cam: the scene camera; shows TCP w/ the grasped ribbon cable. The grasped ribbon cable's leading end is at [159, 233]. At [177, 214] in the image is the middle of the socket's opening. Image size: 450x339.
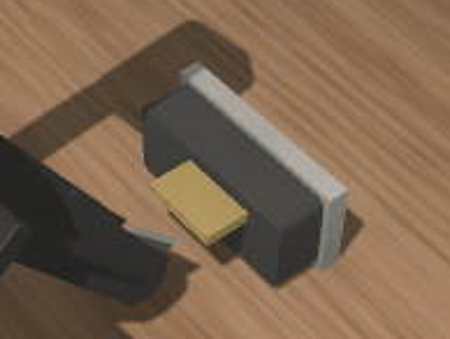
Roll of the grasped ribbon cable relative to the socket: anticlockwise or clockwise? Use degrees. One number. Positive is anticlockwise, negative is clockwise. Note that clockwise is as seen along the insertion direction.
31

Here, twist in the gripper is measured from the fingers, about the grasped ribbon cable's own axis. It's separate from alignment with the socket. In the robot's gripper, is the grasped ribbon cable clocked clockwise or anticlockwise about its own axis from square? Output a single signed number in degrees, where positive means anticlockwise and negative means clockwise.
24

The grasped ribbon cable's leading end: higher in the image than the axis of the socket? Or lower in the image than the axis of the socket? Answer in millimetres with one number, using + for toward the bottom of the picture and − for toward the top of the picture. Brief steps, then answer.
Leading end at [159, 233], socket at [177, 214]
Gap along the axis ≈ 8.4 mm
Pushed straight in, it lands at [179, 222]
Its miss has a component of 7.7 px toward the bottom of the picture
Scale that way ≈ 2.9 px/mm
Offset = 7.7 / 2.9 = 2.7 mm
Final answer: 2.7

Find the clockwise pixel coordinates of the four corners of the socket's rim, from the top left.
[152, 188], [204, 237], [204, 241], [152, 191]

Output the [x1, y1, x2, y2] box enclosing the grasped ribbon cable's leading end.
[139, 227, 181, 240]

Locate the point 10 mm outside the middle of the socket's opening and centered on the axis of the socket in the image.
[154, 227]

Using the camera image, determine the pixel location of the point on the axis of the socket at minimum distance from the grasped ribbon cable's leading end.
[158, 225]

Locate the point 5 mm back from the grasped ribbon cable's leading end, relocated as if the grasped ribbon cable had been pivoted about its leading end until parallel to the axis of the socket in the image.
[148, 240]
